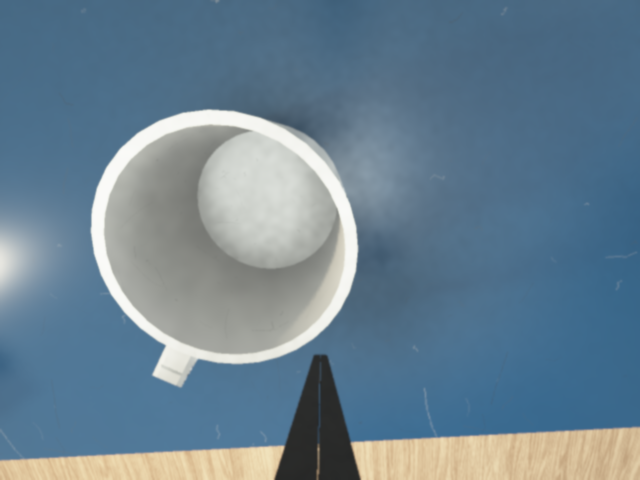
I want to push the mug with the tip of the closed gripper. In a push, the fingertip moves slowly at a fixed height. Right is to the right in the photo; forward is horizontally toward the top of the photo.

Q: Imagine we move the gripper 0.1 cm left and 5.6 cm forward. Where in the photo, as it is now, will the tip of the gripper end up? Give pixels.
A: (318, 246)

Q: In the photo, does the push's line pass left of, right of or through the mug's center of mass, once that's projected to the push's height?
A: Right of it

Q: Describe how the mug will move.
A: It slides, and turns counterclockwise by about 25° (seen from above).

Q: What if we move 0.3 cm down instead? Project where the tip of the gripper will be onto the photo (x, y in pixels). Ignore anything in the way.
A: (320, 353)

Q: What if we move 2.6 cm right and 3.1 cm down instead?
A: (367, 323)
